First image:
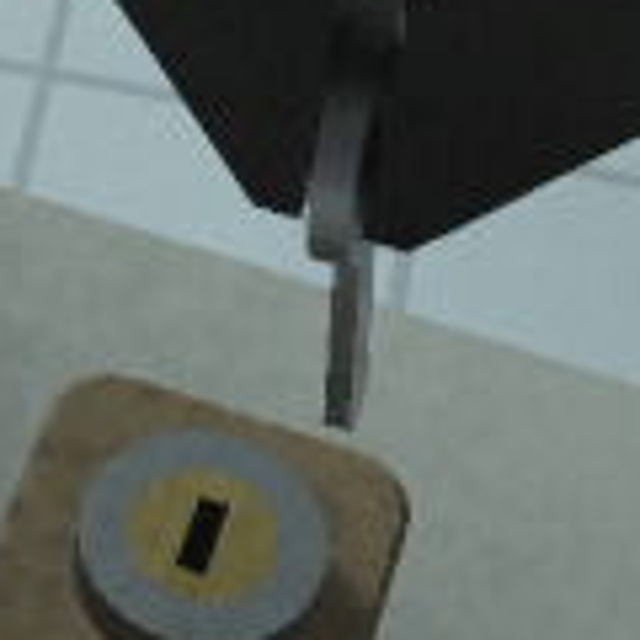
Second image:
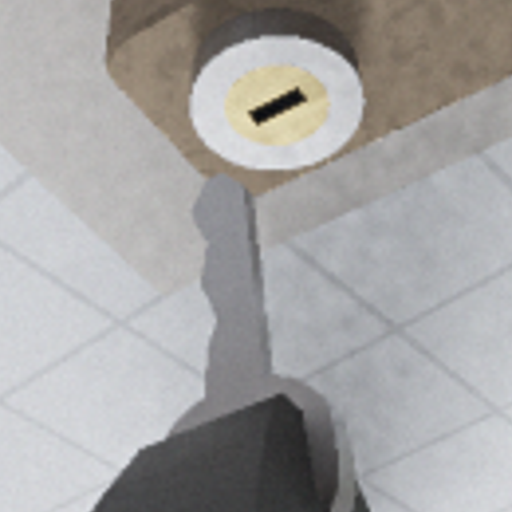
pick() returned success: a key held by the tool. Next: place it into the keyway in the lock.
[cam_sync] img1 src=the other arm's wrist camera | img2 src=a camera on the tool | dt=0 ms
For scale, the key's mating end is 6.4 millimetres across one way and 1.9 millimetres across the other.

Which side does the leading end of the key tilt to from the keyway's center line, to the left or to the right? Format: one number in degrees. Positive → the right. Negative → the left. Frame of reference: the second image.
-3
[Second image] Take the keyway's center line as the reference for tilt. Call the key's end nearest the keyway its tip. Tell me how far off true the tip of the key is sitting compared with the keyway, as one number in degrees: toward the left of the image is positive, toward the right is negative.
3°
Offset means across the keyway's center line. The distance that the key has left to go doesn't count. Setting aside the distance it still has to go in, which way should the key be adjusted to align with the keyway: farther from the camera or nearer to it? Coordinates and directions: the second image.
Farther
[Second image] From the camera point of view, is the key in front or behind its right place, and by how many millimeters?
In front, 6 mm
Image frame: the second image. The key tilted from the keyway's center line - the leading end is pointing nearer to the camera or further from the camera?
Nearer
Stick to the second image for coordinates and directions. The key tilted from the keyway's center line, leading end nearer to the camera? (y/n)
Yes
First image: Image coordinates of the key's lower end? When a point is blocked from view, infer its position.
x=345, y=417
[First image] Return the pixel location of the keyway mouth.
x=202, y=535
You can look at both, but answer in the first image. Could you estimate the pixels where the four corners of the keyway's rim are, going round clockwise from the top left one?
x=199, y=495, x=230, y=505, x=204, y=576, x=174, y=565
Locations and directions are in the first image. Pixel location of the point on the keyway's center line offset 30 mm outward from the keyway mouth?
x=244, y=324
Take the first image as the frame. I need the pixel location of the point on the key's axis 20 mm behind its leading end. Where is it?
x=357, y=255
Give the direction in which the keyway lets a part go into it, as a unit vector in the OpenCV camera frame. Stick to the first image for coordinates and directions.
[0.00, 0.65, 0.76]
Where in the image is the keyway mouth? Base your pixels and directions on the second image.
x=277, y=106
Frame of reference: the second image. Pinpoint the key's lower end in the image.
x=219, y=181
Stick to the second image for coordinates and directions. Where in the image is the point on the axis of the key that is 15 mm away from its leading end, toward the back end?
x=230, y=299
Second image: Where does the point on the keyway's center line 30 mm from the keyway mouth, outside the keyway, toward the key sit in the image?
x=289, y=299
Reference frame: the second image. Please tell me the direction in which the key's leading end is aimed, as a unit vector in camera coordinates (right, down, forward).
[-0.06, -0.79, 0.61]
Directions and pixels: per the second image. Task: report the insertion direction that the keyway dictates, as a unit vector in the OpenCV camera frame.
[0.01, -0.74, 0.67]
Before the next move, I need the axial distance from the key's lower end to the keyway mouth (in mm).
19
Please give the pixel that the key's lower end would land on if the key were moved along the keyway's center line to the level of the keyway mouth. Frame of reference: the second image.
x=218, y=68
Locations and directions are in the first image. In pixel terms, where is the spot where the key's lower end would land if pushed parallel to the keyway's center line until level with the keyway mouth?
x=312, y=544
